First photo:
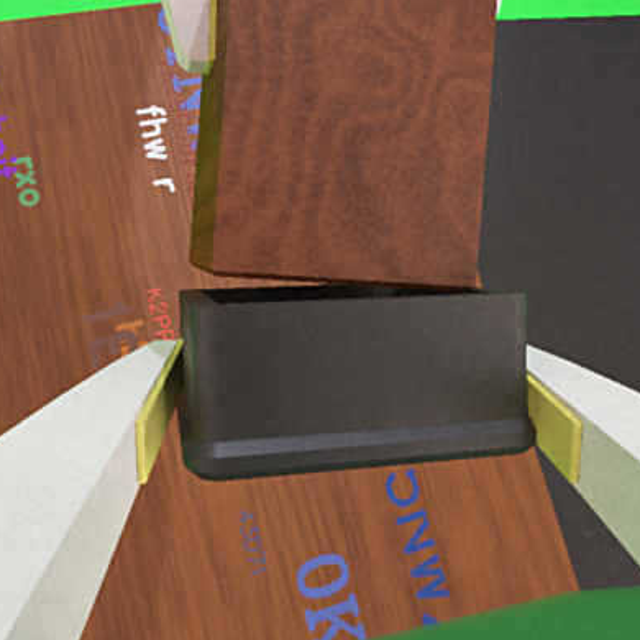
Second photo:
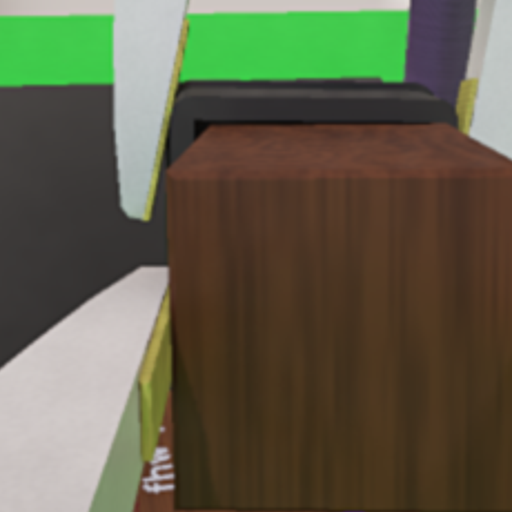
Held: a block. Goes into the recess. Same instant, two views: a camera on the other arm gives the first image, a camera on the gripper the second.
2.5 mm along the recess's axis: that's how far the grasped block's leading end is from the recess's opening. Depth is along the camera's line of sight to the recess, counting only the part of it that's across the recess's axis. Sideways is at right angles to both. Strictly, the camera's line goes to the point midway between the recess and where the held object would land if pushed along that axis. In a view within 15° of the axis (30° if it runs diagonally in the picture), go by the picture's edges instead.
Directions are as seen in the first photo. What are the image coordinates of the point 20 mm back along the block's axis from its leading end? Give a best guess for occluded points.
(321, 165)
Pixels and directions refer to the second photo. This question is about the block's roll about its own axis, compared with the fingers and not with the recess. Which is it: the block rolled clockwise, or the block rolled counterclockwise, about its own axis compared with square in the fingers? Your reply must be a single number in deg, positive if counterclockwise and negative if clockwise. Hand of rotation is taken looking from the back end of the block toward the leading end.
0
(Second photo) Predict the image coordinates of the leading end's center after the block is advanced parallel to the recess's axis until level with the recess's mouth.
(326, 236)
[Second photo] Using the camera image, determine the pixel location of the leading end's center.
(328, 240)
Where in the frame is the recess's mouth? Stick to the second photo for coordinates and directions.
(312, 239)
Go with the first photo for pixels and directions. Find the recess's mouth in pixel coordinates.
(326, 291)
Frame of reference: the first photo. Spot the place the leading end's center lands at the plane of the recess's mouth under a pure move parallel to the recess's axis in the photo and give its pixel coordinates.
(313, 291)
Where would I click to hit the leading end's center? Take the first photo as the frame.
(312, 277)
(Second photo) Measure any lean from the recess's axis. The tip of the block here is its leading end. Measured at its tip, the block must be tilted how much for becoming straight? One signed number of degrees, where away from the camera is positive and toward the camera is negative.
-4°
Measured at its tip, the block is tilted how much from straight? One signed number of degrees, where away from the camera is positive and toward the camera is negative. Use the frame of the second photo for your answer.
+4°
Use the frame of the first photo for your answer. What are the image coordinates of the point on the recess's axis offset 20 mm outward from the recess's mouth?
(323, 179)
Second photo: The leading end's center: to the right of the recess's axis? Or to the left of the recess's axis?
Right
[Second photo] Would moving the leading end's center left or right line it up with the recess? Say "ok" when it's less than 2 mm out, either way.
Left
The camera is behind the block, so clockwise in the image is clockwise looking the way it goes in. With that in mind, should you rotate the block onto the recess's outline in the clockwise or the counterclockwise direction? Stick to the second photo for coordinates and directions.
Rotate it in the clockwise direction.
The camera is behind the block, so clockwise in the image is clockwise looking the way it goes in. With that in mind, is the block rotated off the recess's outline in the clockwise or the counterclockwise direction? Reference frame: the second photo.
It's rotated off in the counterclockwise direction.
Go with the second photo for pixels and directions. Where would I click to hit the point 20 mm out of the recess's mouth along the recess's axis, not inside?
(327, 270)
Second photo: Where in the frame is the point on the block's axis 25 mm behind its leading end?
(334, 276)
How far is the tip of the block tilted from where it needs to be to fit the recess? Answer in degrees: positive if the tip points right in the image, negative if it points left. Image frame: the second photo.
+4°
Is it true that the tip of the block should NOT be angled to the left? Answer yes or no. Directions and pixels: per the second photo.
no
